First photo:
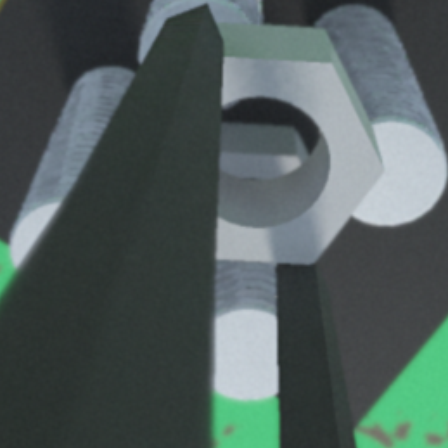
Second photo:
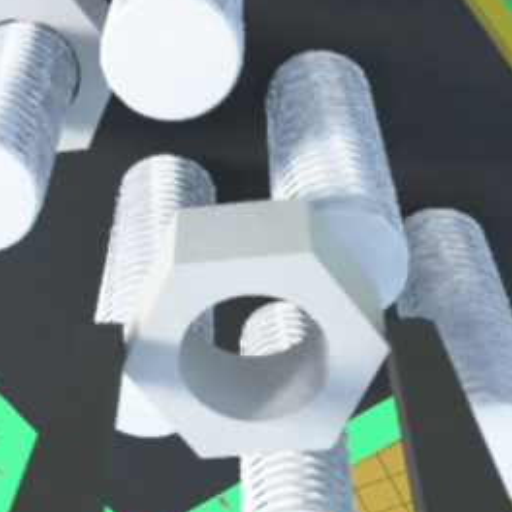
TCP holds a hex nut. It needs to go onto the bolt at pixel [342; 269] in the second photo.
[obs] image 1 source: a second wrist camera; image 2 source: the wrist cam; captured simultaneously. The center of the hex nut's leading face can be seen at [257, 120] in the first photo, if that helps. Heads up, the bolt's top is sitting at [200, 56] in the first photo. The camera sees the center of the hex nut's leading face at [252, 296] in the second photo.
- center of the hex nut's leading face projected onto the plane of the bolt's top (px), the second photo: [252, 296]
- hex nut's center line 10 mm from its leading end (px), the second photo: [253, 342]
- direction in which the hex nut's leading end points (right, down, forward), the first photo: [0.00, -0.34, 0.94]
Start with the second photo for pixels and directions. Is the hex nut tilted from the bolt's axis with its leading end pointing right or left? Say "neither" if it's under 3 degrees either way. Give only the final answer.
neither
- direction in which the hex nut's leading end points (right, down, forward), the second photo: [0.07, -0.44, 0.90]
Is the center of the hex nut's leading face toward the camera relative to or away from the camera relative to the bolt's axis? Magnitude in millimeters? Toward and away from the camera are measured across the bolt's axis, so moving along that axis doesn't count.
away, 3 mm
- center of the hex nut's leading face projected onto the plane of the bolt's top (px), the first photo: [257, 119]
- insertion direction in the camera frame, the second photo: [0.07, -0.44, 0.90]
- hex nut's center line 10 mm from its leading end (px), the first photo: [258, 151]
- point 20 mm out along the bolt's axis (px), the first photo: [192, 114]
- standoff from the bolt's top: 0 mm
